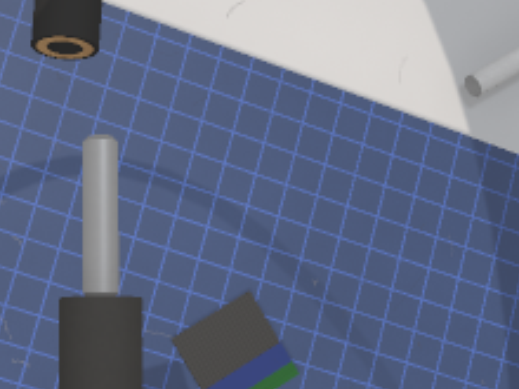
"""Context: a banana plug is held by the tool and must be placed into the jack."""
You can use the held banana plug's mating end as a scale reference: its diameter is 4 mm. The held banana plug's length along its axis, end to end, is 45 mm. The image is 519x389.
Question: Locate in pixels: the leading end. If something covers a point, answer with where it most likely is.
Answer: (100, 137)

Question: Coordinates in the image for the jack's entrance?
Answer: (64, 47)

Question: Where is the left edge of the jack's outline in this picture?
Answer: (46, 46)

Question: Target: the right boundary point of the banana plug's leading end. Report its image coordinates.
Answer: (112, 137)

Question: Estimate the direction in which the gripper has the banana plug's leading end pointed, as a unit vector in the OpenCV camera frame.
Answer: [0.00, -1.00, 0.06]

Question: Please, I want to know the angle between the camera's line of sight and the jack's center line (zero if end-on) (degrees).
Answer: 69°

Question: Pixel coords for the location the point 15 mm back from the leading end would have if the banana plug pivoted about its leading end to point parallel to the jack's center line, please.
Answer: (90, 269)

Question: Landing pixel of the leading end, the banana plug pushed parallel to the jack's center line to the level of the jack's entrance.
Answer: (106, 43)

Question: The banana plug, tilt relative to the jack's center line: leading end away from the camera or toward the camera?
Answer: toward

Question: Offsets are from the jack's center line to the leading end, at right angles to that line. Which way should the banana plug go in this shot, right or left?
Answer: It should go left.

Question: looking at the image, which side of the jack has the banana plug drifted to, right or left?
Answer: right

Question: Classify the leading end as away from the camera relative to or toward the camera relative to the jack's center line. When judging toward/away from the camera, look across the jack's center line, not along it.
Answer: toward

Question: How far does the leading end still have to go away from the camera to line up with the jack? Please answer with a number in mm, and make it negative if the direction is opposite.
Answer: 2.4

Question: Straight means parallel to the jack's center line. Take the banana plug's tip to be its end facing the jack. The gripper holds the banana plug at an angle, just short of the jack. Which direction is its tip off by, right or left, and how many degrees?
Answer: Left, 4 degrees
